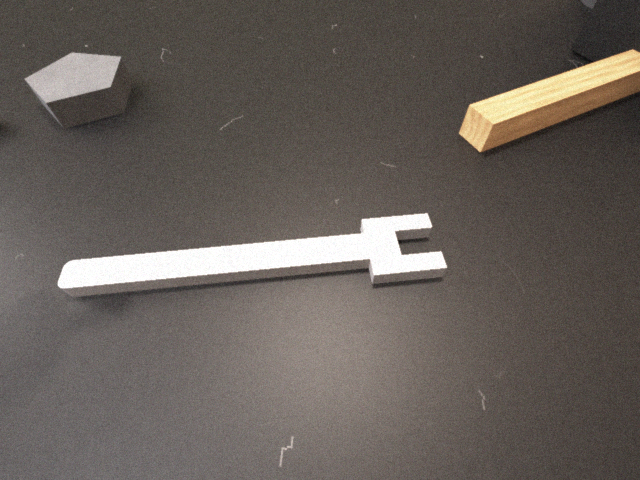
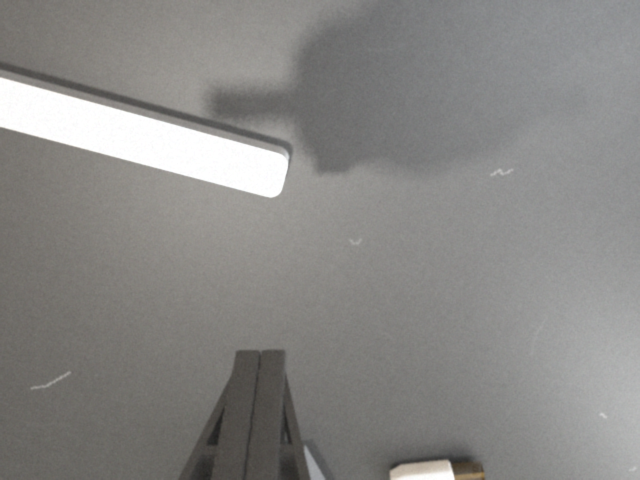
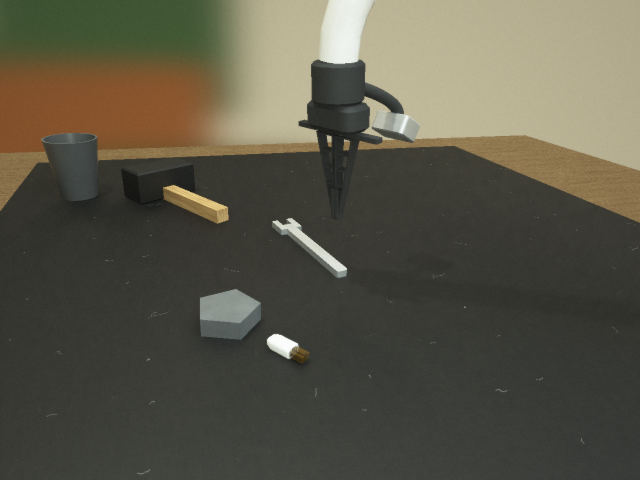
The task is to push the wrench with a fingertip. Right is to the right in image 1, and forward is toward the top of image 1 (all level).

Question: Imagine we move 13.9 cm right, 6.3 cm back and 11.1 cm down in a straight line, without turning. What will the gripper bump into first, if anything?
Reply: The table
